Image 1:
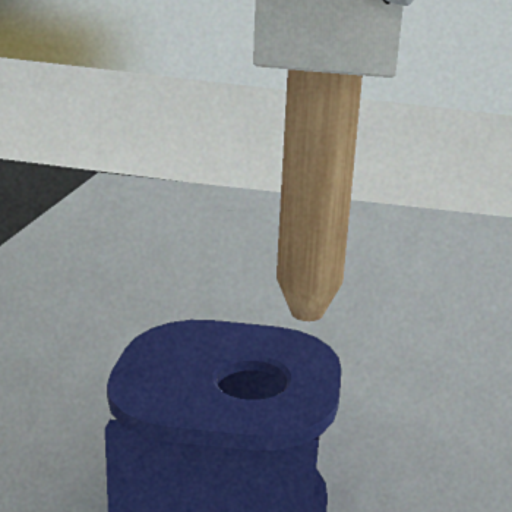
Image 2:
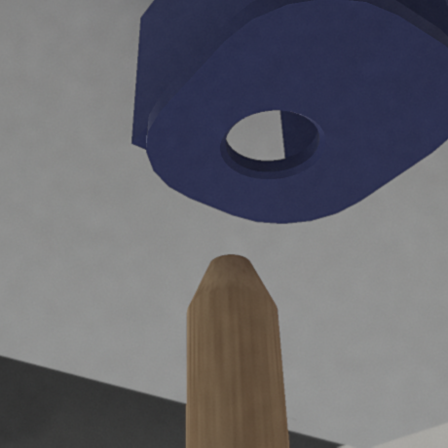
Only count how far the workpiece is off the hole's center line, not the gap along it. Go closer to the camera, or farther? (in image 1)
Farther.
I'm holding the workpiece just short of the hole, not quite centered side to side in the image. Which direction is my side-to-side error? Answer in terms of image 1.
Rightward.
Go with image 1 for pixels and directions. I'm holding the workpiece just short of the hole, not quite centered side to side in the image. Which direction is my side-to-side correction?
Leftward.
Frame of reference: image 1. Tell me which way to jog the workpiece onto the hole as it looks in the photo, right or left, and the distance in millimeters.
Left, 10.7 millimeters
